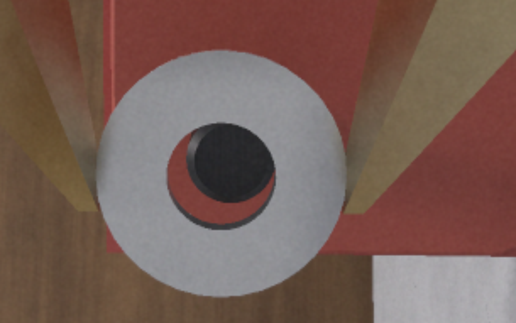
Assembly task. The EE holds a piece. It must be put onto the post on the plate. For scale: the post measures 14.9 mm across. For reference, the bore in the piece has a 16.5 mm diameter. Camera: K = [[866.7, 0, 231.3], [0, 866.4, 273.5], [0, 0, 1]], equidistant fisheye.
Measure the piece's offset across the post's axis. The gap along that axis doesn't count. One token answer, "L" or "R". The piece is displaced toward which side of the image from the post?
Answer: L
